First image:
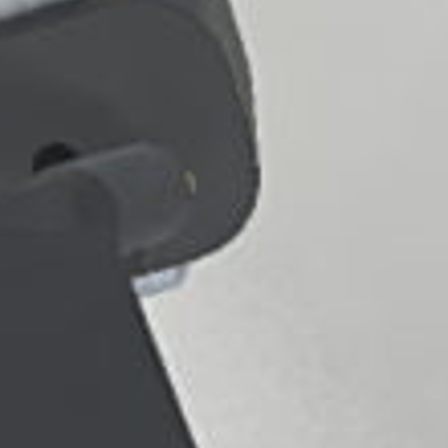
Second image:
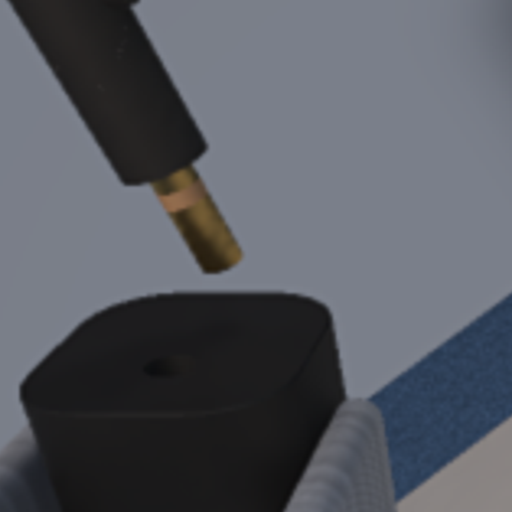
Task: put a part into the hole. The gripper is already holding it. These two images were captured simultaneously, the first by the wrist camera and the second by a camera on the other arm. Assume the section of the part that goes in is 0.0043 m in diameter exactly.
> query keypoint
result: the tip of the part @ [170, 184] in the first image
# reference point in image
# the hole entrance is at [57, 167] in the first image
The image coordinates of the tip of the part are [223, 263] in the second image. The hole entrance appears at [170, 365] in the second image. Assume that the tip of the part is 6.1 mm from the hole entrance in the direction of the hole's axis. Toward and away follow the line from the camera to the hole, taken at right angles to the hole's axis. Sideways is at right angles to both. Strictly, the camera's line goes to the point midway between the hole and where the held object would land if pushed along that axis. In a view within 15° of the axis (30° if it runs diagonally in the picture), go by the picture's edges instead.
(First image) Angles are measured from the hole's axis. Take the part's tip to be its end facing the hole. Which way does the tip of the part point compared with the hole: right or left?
Right
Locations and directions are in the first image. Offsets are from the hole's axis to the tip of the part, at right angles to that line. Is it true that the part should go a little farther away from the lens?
Yes
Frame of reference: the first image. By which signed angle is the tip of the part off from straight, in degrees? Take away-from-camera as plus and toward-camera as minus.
+10°
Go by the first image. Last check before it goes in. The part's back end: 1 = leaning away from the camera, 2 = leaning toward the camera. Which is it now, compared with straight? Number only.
2
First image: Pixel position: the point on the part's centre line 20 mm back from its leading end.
[117, 203]
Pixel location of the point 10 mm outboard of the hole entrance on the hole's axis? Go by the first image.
[50, 198]
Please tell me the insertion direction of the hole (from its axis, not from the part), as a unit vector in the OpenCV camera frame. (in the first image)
[0.08, -0.33, 0.94]
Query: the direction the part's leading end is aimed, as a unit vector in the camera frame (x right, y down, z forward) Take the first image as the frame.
[0.28, -0.13, 0.95]
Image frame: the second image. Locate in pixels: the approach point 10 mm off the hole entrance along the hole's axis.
[142, 263]
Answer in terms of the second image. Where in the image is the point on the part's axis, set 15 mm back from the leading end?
[137, 117]
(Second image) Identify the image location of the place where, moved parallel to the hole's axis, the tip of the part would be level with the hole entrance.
[237, 321]
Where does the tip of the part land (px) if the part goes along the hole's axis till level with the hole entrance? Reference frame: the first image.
[171, 166]
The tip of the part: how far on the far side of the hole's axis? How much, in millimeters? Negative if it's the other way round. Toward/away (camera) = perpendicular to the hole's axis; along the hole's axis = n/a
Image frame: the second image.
7.9
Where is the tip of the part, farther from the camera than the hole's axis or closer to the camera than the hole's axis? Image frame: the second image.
Farther
